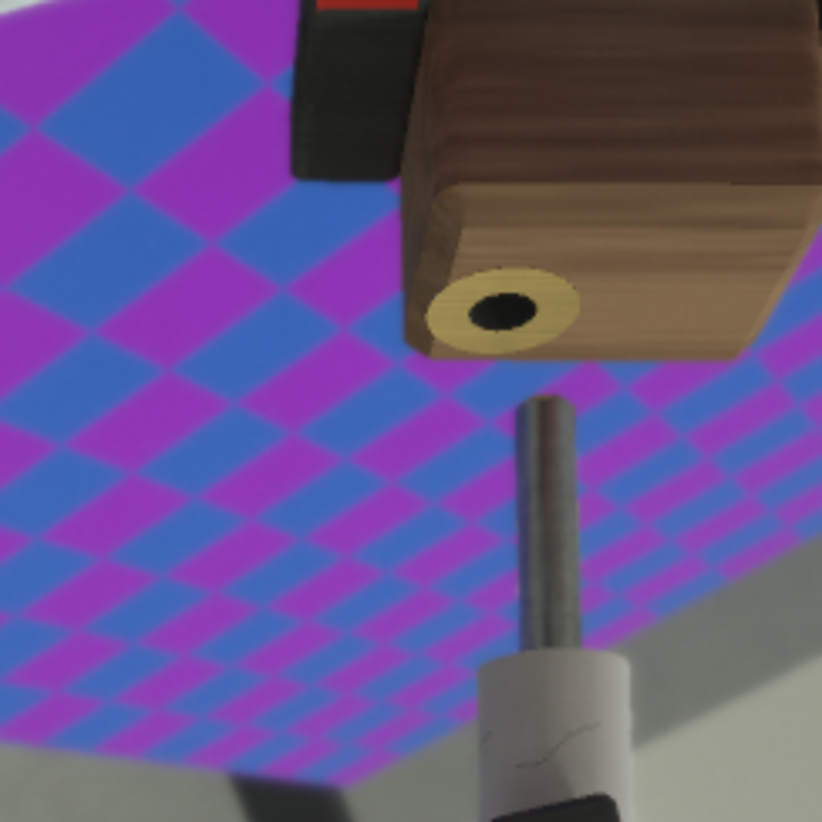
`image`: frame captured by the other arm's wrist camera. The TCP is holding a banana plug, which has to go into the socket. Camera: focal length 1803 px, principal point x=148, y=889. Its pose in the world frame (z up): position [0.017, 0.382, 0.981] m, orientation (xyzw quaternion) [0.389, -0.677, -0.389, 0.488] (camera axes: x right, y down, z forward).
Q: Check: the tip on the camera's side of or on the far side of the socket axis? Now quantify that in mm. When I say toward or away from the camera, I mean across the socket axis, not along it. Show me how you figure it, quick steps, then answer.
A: Tip at x=544, y=402, socket at x=502, y=311
Gap along the axis ≈ 11.7 mm
Pushed straight in, it lands at x=536, y=246
Its miss has a component of 61.0 px towards the camera
Scale that way ≈ 8.26 px/mm
Offset = 61.0 / 8.26 = 7.4 mm
Final answer: 7.4 mm to the camera's side
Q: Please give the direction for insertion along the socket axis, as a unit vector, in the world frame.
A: [-0.11, -0.36, -0.93]
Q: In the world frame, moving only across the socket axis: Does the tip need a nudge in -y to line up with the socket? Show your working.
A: Move right ≈ -2.5 mm, along [0.00, -0.93, 0.36]
Move away from the camera ≈ 7.4 mm, along [-0.99, 0.04, 0.10]
y: -2.5 × -0.93 + 7.4 × 0.04 = 2.6 mm
Final answer: No
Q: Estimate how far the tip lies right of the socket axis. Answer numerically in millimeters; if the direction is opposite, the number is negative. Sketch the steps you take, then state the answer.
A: Tip at x=544, y=402, socket at x=502, y=311
Gap along the axis ≈ 11.7 mm
Pushed straight in, it lands at x=536, y=246
Its miss has a component of 36.9 px right
Scale that way ≈ 14.81 px/mm
Offset = 36.9 / 14.81 = 2.5 mm
Final answer: 2.5
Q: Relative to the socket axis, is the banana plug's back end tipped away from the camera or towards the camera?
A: Away
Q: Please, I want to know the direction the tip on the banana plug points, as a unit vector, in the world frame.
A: [0.00, -0.37, -0.93]
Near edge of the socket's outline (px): x=501, y=292
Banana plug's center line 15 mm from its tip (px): x=550, y=623
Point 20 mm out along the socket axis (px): x=513, y=569
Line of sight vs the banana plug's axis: 67°
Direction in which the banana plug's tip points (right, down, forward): [0.00, -0.99, 0.15]
